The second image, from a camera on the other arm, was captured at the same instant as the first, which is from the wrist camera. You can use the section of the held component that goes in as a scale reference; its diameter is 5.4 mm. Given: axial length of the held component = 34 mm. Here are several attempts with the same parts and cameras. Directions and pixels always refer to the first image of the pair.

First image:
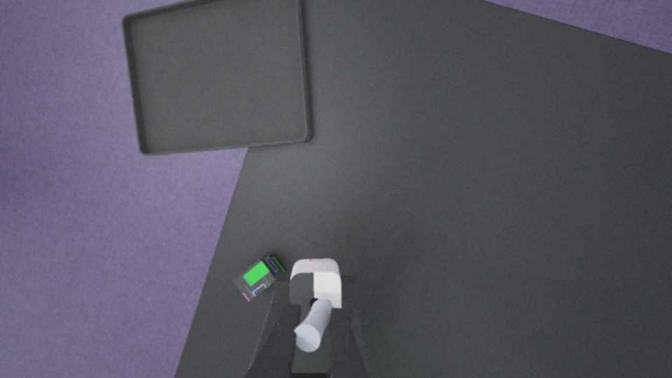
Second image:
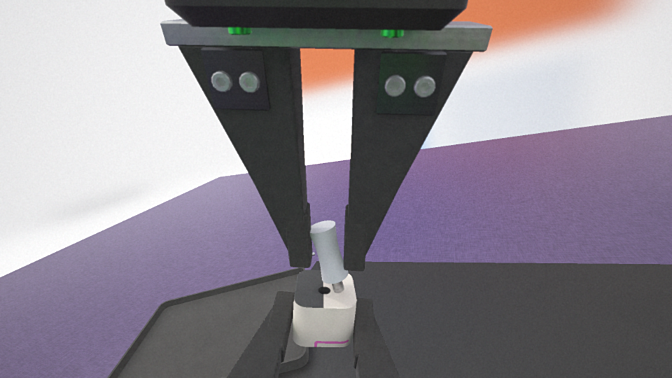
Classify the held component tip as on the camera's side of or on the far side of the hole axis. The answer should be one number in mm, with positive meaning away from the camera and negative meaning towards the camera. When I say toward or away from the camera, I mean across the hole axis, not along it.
0
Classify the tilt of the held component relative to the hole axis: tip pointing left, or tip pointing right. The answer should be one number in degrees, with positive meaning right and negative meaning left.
18
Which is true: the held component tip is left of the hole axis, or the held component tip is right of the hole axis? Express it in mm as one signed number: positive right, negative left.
7
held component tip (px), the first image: [327, 303]

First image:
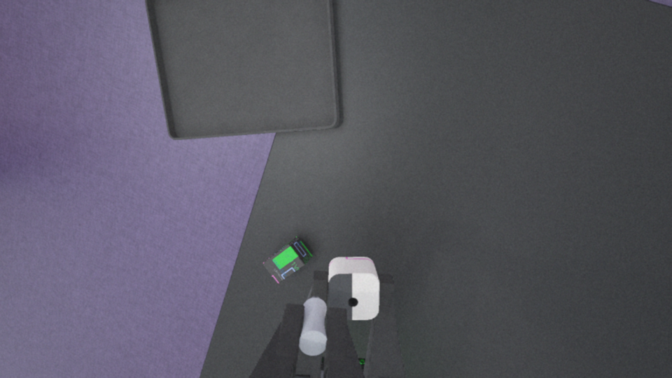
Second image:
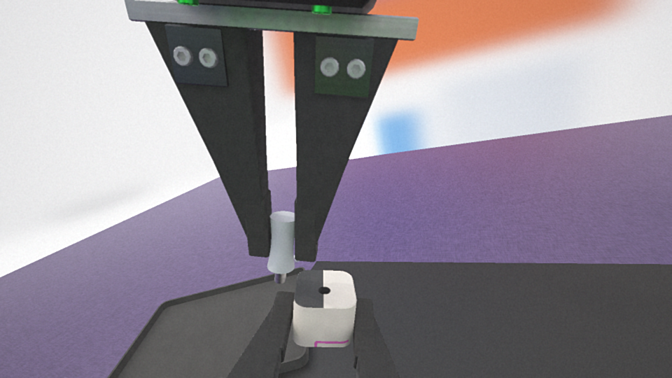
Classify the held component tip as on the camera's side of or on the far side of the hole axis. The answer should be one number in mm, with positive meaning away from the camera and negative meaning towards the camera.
-3
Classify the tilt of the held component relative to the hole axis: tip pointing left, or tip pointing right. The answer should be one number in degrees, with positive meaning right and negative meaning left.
-2
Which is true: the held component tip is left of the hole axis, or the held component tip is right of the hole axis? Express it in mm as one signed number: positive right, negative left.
-22
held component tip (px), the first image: [315, 299]

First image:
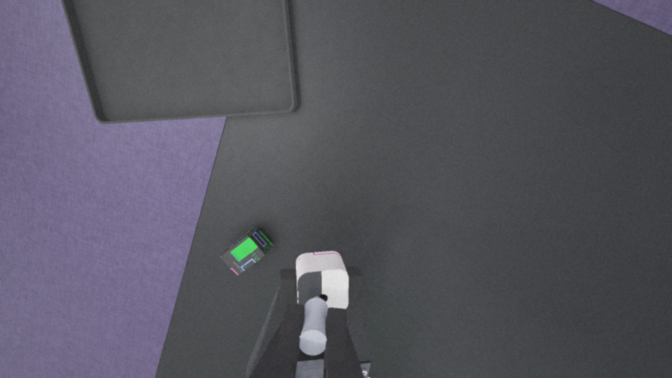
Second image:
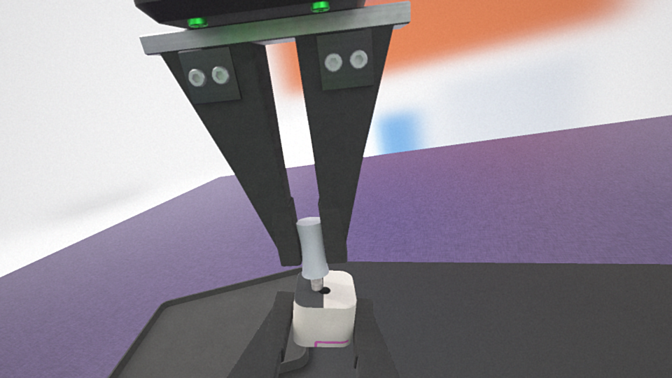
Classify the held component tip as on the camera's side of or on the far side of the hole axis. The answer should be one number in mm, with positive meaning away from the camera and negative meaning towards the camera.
-1
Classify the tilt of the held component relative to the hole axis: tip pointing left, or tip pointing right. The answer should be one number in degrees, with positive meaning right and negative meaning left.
8
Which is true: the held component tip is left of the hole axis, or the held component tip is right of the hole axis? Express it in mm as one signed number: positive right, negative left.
-3
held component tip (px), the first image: [317, 300]

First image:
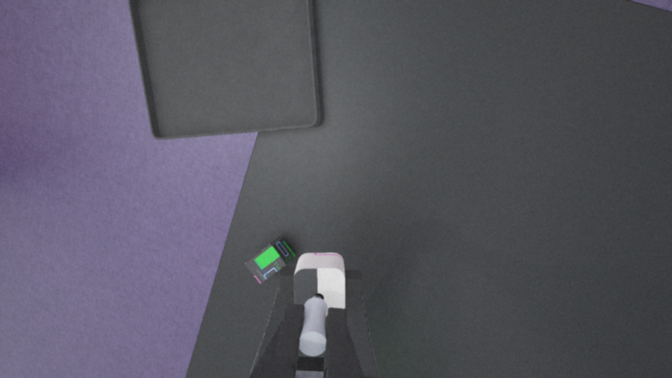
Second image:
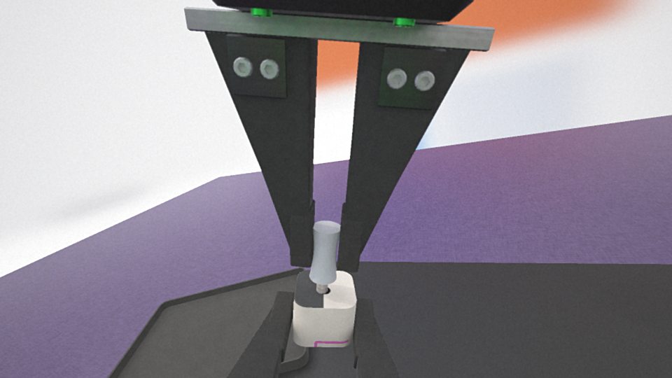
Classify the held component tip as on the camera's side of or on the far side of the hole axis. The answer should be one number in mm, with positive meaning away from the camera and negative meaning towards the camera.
1
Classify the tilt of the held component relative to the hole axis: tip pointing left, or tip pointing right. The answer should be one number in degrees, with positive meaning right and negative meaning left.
-1
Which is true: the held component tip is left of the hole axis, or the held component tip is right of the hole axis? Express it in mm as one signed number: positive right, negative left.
-1
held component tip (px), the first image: [316, 299]

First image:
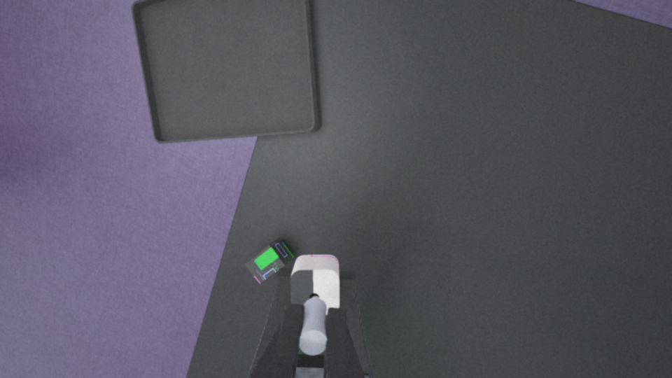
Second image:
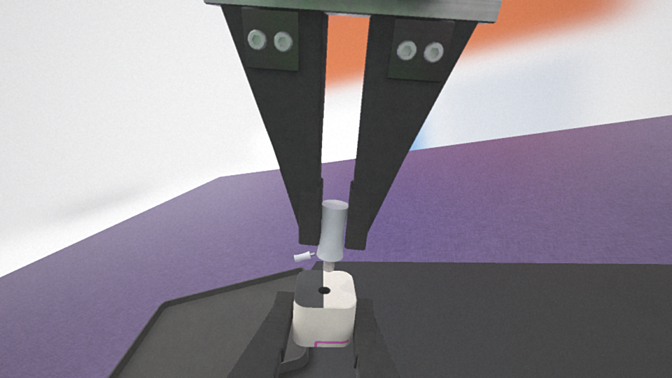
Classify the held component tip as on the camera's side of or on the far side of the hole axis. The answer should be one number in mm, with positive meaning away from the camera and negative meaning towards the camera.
-4
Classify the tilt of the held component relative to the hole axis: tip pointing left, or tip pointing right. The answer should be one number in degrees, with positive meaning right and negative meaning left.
-2
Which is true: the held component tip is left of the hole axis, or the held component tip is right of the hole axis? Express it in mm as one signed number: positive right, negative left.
1
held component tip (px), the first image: [315, 300]
